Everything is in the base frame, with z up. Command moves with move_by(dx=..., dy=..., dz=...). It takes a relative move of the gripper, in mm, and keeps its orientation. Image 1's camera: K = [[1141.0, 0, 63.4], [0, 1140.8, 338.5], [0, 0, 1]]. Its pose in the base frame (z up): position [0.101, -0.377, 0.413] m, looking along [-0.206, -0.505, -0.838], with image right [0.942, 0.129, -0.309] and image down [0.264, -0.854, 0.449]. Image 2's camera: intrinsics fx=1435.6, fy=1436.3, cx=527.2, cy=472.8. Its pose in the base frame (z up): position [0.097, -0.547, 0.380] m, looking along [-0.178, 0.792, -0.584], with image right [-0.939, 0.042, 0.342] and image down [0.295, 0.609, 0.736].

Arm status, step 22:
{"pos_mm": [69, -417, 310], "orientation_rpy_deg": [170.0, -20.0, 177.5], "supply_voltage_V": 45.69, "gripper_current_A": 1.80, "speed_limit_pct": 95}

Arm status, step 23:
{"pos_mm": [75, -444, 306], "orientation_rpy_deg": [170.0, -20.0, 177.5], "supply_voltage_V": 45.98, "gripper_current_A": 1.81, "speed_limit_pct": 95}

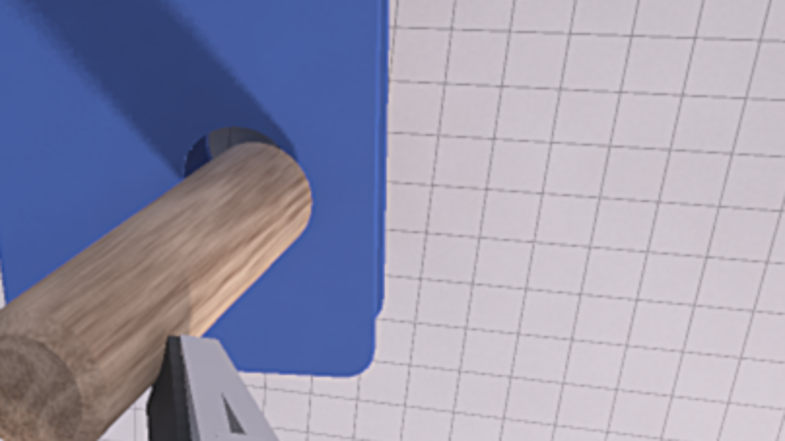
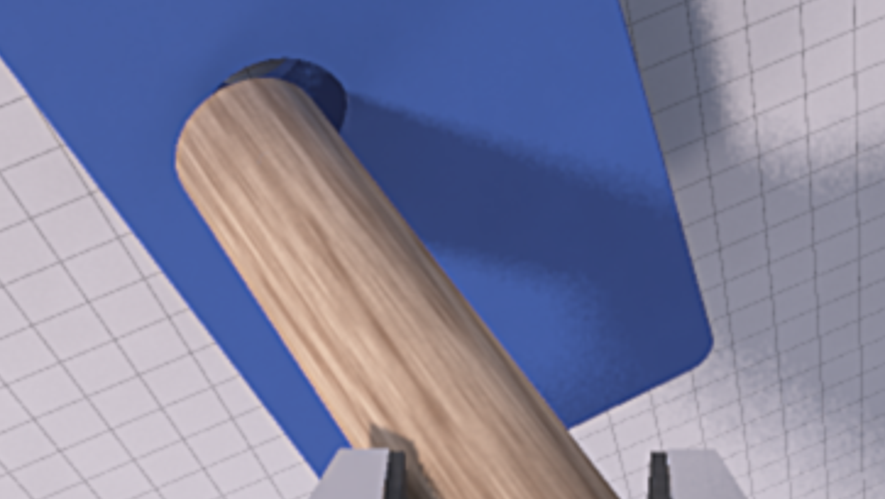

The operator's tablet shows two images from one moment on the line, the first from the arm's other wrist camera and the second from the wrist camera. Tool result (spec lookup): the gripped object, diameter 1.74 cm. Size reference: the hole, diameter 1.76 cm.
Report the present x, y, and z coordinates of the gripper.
[75, -444, 306]
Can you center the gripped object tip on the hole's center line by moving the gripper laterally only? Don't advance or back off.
move_by(dx=-4, dy=1, dz=0)
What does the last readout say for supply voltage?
45.98 V
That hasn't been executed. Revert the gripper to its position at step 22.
move_by(dx=-6, dy=27, dz=4)
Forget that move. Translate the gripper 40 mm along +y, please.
move_by(dx=0, dy=40, dz=0)
